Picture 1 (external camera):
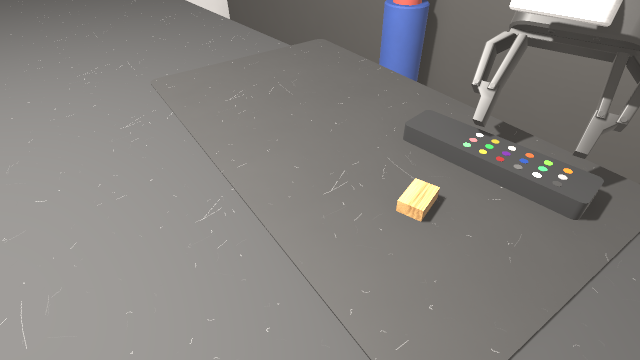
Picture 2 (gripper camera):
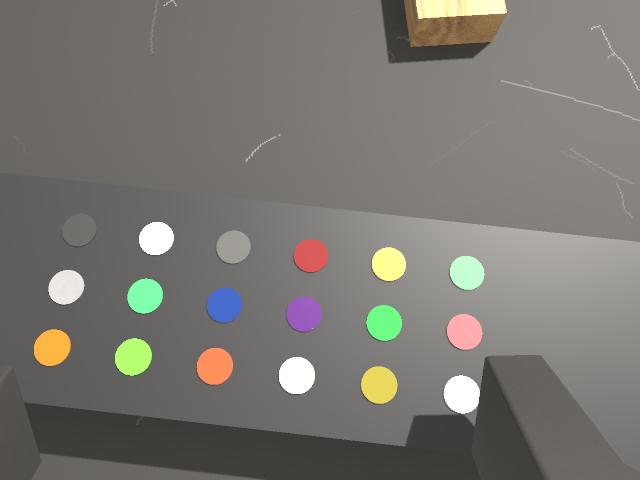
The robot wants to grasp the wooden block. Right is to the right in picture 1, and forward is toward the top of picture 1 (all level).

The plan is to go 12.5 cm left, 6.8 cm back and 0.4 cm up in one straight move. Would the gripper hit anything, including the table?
No
